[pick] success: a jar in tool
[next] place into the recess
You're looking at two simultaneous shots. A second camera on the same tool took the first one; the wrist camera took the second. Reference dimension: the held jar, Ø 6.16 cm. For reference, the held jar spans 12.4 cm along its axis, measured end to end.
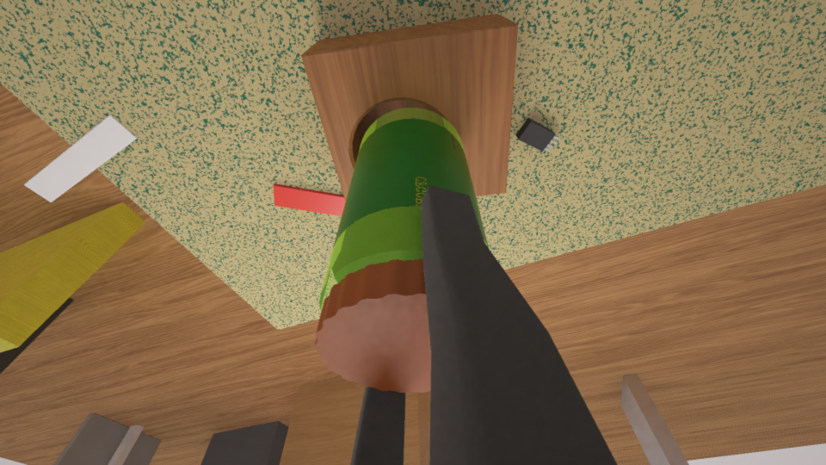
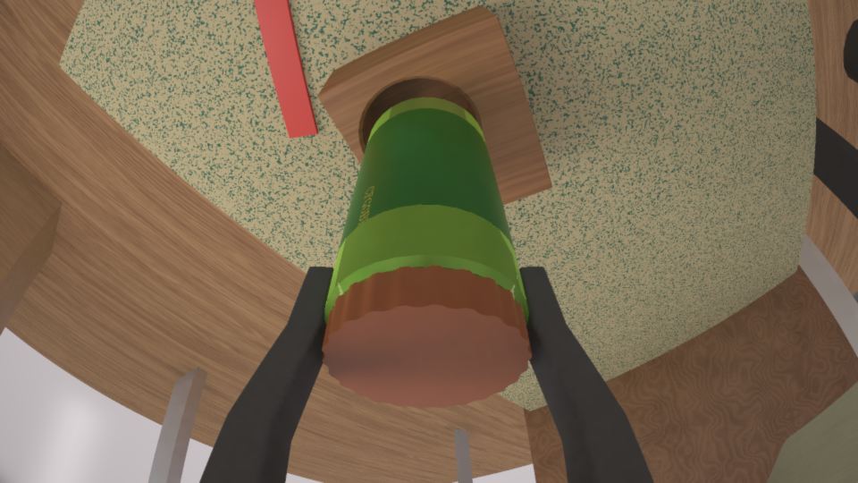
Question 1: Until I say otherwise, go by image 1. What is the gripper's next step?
Swing the jar's tail end 2° toward the camera, pivoting on its leading end. Shift the jar 5.3 mm left and 1.4 mm away from the camera. Then guide it straight in.

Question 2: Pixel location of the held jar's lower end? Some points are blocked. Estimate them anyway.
[411, 158]

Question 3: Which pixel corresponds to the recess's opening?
[402, 153]

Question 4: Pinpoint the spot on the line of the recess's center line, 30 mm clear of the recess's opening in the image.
[402, 177]

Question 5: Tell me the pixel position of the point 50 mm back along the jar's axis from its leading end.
[411, 208]

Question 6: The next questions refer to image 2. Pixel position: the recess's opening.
[420, 134]

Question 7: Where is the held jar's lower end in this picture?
[426, 150]

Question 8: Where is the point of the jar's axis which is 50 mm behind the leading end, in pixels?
[426, 207]

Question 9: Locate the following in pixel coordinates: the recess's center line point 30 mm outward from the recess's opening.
[422, 162]

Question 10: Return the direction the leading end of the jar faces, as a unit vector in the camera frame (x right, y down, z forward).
[0.00, -0.66, 0.75]

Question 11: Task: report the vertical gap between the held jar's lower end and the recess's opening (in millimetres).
9.7 mm

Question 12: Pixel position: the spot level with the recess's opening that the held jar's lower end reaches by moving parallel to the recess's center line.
[426, 142]

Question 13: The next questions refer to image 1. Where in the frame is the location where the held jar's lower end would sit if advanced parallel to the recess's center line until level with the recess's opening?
[411, 151]
